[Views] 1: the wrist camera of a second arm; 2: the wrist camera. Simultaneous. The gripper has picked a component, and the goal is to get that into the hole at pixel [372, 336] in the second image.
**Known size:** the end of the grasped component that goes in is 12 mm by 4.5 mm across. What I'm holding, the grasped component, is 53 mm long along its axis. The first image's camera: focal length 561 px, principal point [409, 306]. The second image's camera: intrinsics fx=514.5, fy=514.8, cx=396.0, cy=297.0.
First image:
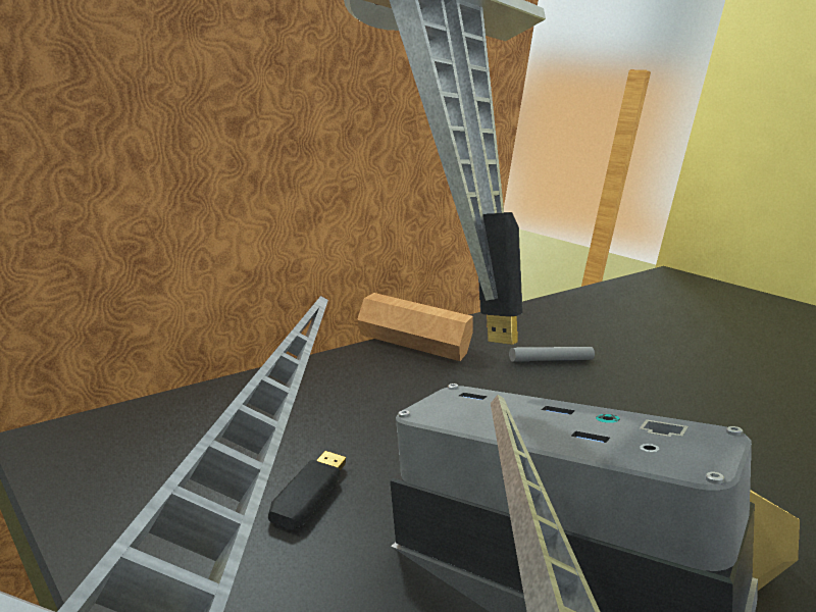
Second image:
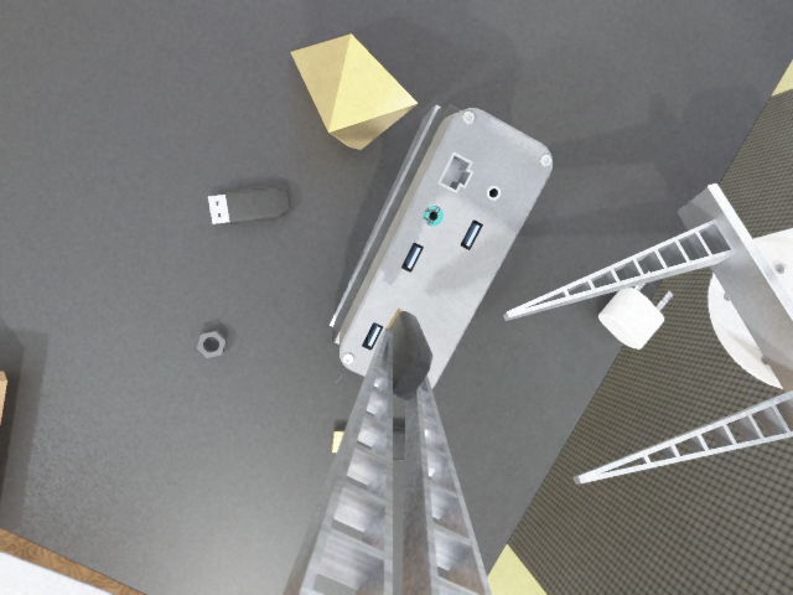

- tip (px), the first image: [502, 342]
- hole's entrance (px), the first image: [472, 396]
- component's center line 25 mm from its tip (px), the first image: [499, 282]
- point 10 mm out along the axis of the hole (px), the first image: [471, 374]
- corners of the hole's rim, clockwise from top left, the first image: [457, 395], [463, 392], [488, 396], [482, 400]
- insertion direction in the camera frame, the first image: [0.08, 0.98, 0.18]
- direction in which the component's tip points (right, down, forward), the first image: [0.08, 0.98, 0.18]
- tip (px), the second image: [395, 323]
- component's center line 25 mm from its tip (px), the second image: [401, 345]
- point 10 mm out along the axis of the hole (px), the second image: [373, 344]
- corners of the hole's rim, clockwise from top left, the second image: [373, 321], [383, 326], [371, 350], [361, 346]
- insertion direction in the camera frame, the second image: [-0.09, -0.26, 0.96]
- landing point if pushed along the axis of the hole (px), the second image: [389, 304]
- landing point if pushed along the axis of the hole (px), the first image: [505, 402]
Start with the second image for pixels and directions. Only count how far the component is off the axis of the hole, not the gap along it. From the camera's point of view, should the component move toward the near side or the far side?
Toward the far side.
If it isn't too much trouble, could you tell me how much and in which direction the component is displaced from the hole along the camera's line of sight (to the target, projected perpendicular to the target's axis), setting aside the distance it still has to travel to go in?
13.0 mm toward the camera
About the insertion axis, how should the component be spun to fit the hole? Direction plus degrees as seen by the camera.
CCW 5°
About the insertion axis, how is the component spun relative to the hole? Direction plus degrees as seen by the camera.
CW 5°
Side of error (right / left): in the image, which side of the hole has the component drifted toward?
Right
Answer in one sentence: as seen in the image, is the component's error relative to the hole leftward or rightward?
Its error is rightward.
